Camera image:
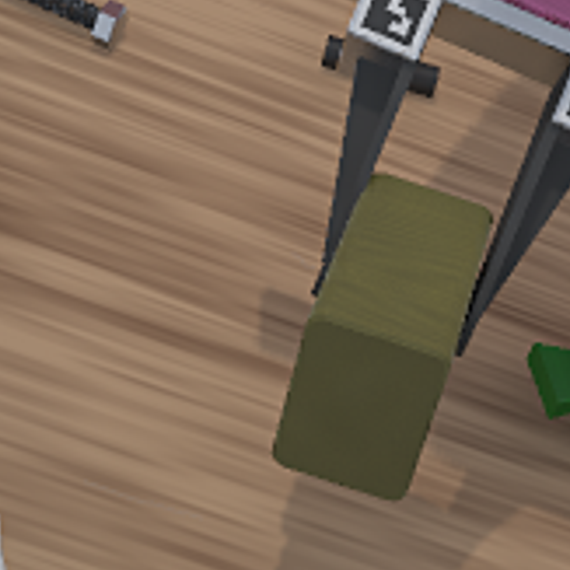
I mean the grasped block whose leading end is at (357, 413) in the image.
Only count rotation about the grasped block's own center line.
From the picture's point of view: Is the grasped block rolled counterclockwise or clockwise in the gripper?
counterclockwise

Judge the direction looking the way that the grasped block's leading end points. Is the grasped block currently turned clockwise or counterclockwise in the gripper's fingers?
clockwise

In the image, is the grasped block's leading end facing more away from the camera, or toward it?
toward

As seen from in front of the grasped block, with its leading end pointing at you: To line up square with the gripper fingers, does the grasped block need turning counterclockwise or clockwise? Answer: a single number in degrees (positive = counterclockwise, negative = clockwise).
-5.9

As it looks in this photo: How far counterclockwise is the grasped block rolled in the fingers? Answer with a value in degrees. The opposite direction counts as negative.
5.9
